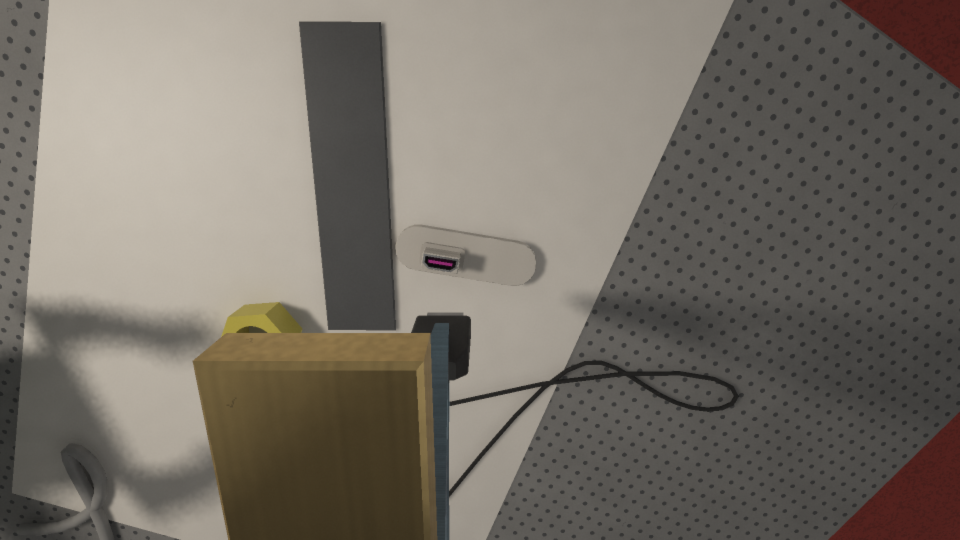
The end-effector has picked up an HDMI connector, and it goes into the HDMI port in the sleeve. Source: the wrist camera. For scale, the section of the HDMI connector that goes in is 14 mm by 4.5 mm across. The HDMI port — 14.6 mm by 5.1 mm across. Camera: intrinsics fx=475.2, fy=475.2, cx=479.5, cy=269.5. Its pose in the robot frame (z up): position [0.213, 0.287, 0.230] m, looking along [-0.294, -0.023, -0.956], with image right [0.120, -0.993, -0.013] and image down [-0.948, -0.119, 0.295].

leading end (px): (445, 317)
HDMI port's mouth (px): (440, 263)
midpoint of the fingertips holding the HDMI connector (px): (442, 341)
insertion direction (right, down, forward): [0.01, -0.29, 0.96]
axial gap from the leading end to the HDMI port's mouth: 41 mm
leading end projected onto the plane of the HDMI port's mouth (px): (452, 284)

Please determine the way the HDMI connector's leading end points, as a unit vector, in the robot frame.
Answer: [0.00, 0.00, -1.00]

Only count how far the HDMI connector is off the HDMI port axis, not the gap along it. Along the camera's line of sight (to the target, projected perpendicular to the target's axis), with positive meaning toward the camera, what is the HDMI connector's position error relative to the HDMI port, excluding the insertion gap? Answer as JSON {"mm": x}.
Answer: {"mm": -8}

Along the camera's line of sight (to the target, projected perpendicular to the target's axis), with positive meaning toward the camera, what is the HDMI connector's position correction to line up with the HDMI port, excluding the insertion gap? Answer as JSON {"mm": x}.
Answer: {"mm": 8}

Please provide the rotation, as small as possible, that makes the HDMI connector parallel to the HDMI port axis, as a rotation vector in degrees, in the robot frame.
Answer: [0, 0, 0]

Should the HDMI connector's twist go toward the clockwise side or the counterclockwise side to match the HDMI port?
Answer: clockwise

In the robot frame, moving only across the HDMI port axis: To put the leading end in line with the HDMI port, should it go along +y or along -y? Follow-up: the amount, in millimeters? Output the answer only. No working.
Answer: +y, 7 mm

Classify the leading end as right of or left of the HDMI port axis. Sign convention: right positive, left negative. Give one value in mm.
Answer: 8

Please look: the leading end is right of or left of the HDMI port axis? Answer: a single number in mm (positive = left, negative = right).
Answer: -8
